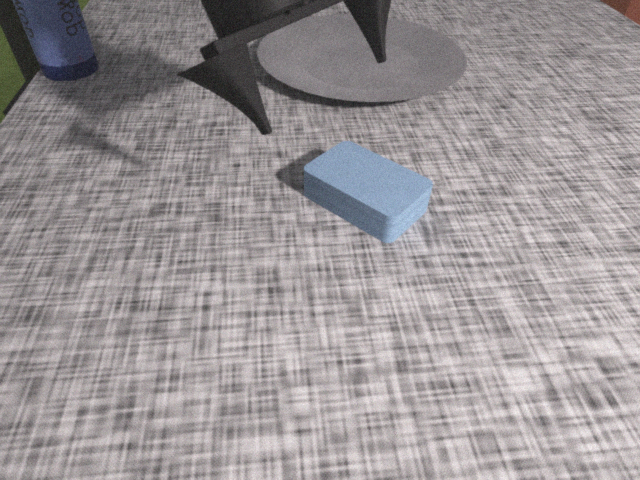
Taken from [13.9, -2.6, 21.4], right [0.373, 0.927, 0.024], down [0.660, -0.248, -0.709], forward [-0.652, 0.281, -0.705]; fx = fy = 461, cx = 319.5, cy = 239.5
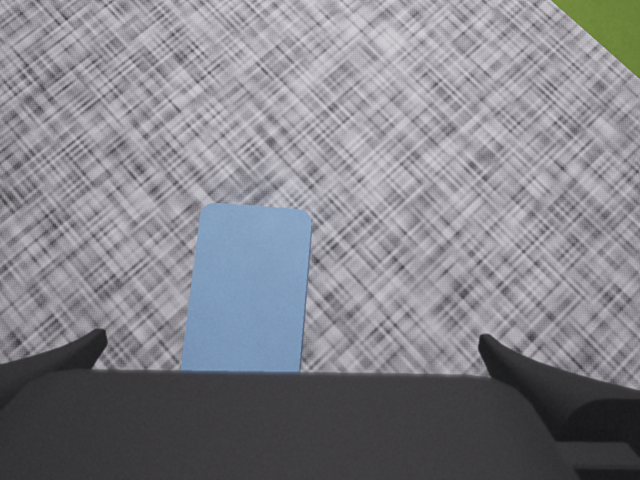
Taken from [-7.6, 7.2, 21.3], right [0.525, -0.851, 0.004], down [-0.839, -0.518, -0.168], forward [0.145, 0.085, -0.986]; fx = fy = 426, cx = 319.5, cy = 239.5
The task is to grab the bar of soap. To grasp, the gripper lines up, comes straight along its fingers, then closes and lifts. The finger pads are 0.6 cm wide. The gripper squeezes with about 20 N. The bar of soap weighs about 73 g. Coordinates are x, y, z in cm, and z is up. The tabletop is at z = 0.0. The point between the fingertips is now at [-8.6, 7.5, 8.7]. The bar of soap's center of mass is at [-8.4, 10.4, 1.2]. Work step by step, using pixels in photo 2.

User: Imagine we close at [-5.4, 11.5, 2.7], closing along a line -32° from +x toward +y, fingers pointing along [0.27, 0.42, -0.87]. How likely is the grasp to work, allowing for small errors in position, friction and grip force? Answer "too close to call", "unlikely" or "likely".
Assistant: Open fingertips: [149, 272] and [368, 169]
Their height above the table: 2.7 cm
Way in: clear.
Between the pads: nothing. They close 0.3 cm short of it.
Answer: unlikely
